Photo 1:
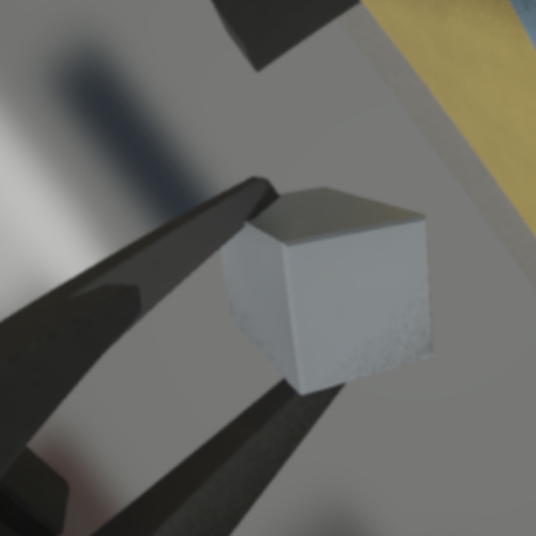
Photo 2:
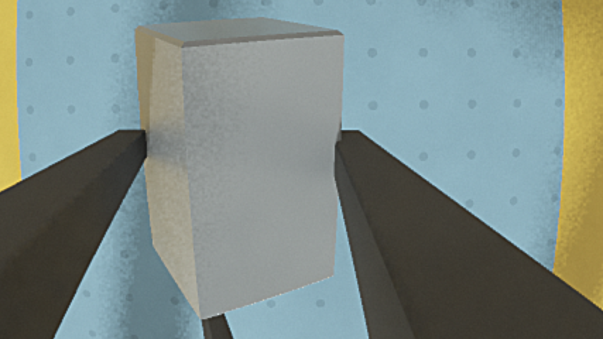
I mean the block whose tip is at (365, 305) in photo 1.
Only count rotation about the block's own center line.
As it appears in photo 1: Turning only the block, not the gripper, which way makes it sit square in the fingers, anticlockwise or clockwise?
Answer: anticlockwise

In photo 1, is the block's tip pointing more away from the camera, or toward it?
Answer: toward

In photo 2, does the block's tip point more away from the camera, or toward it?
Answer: away

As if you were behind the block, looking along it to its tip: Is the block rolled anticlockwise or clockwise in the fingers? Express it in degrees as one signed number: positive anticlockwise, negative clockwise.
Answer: 30
